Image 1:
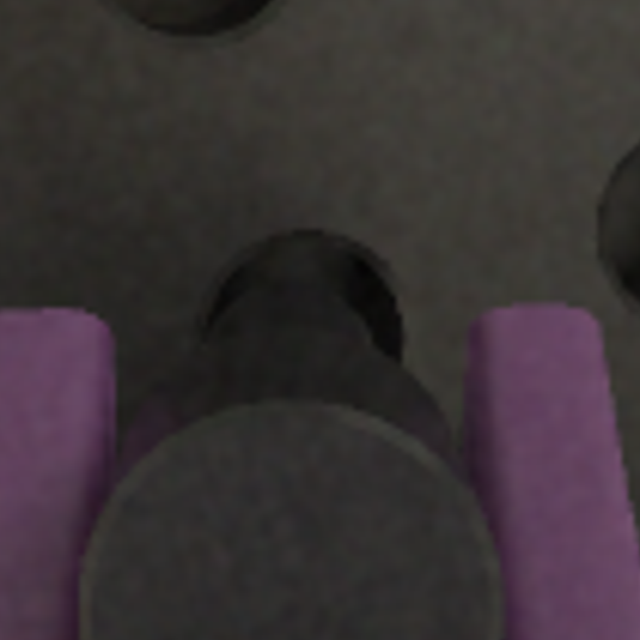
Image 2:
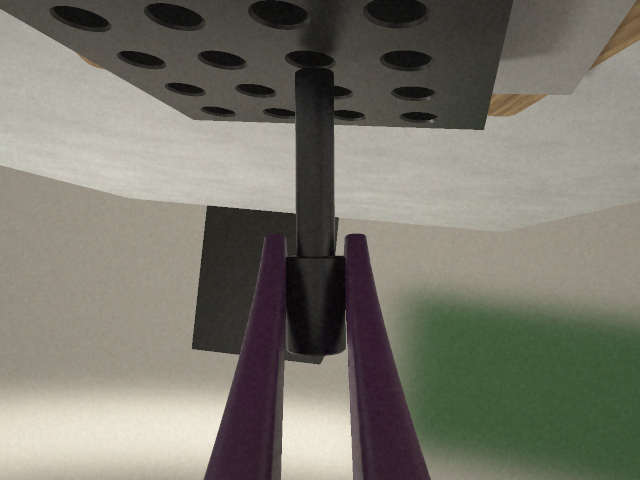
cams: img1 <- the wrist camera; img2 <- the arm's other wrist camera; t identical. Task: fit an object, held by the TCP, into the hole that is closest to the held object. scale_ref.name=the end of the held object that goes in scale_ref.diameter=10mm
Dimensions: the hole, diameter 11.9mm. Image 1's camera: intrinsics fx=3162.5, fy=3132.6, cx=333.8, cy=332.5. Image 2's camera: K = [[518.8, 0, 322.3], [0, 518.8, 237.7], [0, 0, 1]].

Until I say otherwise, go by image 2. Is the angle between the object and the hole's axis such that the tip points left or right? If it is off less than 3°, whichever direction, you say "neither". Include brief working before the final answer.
Tip at [314, 73]
50 mm back along its center line: [315, 267]
If it were straight, that would be at [294, 267]
The difference has a component of 20.8 px right
At about 3.91 px/mm, that's 20.8 / 3.91 = 5.3 mm
Its back end leans asin(5.3 / 50) = 6° that way, so its tip points left
Answer: Left
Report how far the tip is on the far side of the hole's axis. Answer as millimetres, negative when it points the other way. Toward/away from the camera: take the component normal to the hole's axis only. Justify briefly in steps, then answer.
Tip at [314, 73], hole at [310, 61]
Gap along the axis ≈ 3.6 mm
Pushed straight in, it lands at [315, 60]
Its miss has a component of 1.4 px closer to the camera
Scale that way ≈ 1.44 px/mm
Offset = 1.4 / 1.44 = 1.0 mm
Answer: -1.0
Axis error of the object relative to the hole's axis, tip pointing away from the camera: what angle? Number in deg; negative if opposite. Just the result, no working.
-1
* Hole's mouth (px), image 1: [306, 342]
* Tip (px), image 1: [289, 366]
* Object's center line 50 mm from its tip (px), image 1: [290, 512]
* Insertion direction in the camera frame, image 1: [-0.12, -0.13, 0.98]
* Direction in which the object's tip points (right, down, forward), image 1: [-0.01, -0.11, 0.99]
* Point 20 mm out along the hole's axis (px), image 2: [302, 137]
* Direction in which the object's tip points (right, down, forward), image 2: [-0.01, -1.00, 0.01]
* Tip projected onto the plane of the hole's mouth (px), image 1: [283, 357]
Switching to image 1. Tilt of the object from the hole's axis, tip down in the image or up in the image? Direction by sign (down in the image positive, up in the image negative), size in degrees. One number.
1
